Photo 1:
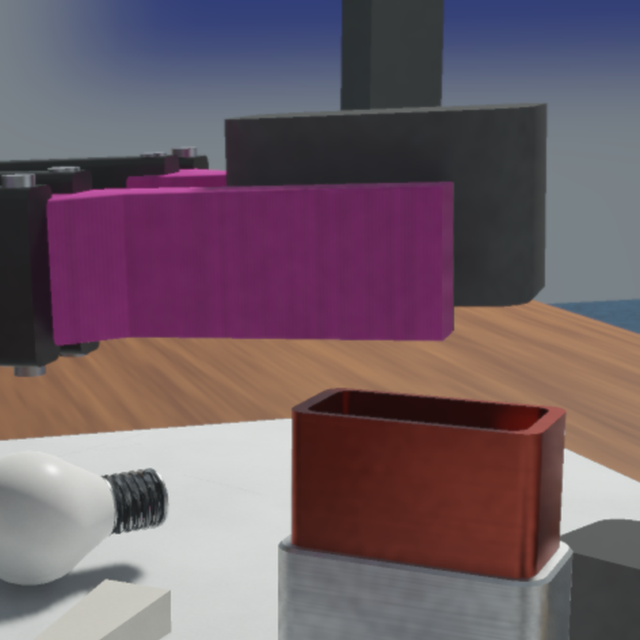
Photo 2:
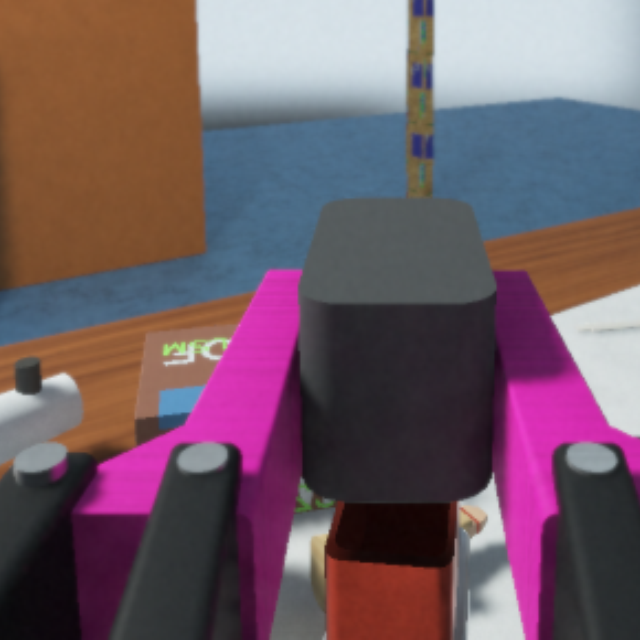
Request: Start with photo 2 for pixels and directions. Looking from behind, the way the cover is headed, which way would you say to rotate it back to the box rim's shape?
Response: Clockwise.
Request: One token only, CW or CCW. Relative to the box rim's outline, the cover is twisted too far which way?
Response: CCW
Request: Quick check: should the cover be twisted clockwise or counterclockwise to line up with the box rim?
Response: clockwise
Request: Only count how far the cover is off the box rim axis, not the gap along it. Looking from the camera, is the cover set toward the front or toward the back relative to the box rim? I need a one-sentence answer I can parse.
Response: It is set toward the front.
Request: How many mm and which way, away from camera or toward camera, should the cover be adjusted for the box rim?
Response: 6.4 mm away from the camera.
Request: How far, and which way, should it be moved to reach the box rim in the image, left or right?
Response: 0.6 mm right
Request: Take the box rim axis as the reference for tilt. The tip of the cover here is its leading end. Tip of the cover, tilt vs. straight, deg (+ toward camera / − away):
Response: -2°
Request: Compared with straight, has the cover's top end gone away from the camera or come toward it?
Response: Toward
